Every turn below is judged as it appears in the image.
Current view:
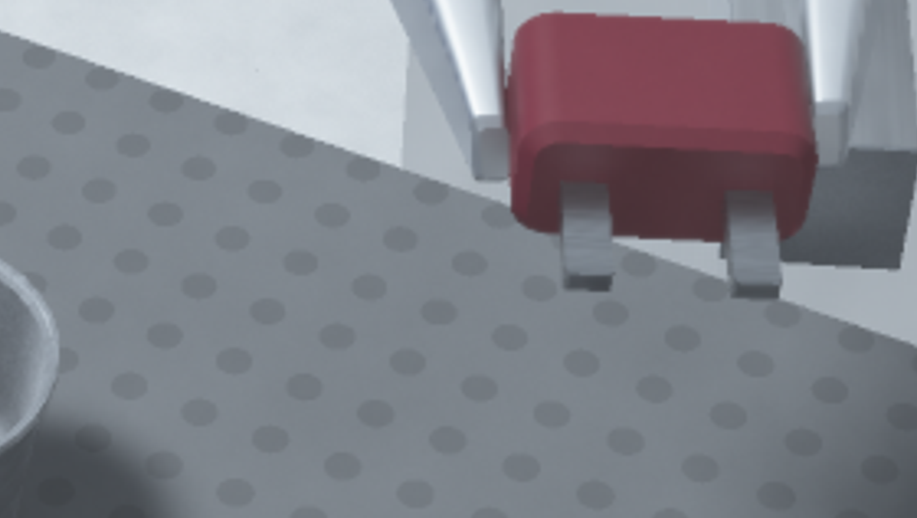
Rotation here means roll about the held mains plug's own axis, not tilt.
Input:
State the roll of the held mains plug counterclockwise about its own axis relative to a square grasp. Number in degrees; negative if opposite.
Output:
-7
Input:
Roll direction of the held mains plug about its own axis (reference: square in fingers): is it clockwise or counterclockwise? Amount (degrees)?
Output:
clockwise, 7°
